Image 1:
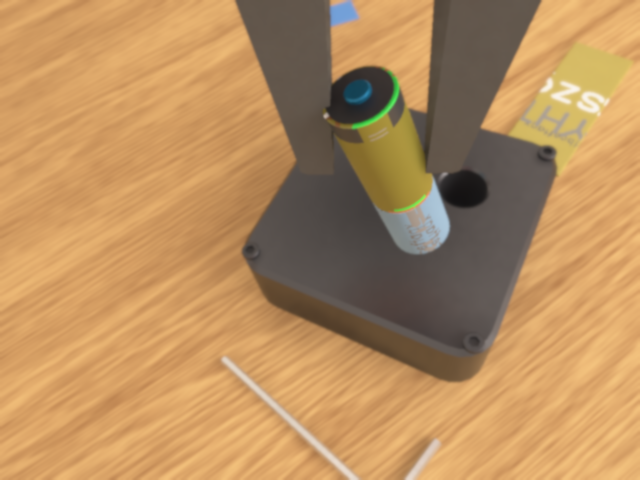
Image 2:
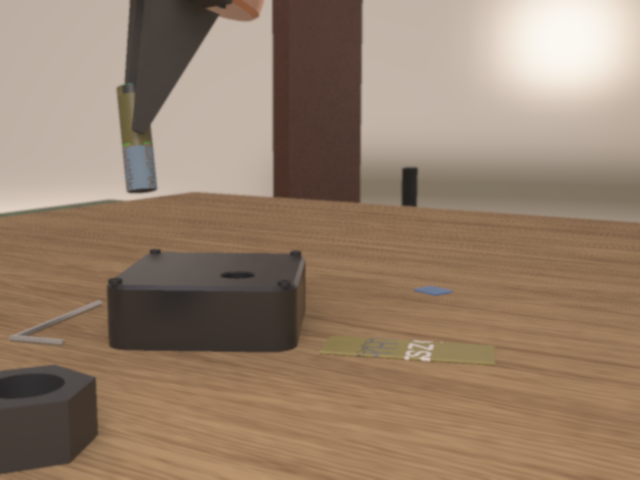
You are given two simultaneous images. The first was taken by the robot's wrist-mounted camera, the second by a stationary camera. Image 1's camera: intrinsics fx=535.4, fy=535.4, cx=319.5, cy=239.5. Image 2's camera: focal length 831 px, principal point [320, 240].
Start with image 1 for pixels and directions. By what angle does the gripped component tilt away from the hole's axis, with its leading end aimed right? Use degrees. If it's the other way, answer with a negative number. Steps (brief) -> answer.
Leading end at [420, 229]
50 mm back along its center line: [358, 94]
If it were straight, that would be at [432, 78]
The difference has a component of 70.7 px left
At about 5.74 px/mm, that's 70.7 / 5.74 = 12.3 mm
Its top leans asin(12.3 / 50) = 14° that way, so its leading end points right
=> +14
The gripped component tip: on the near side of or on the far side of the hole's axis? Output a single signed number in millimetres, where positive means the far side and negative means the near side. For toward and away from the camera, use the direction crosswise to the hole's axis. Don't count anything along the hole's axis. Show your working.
Image 1: leading end at [420, 229], hole at [463, 186]
Image 2: leading end at [142, 191], hole at [237, 274]
Let g be the gap along the axis, d the offset away from image 1's camera, and s the offset to the right in image 1
s ≈ -10.4 mm
In image 1 it looks -12.0 mm out along the axis: 0.59 g + 0.81 d + 0.04 s = -12.0
In image 2 it looks 39.8 mm out along the axis: 0.98 g + 0.02 d - 0.2 s = 39.8
Solving: g = 39.4 mm, d = -43.0 mm
=> -43.0
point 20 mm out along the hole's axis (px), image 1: [470, 149]
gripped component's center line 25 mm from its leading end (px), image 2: [136, 138]
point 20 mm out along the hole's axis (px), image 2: [237, 233]
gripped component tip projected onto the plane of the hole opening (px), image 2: [144, 273]
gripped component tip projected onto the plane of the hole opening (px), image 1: [415, 294]
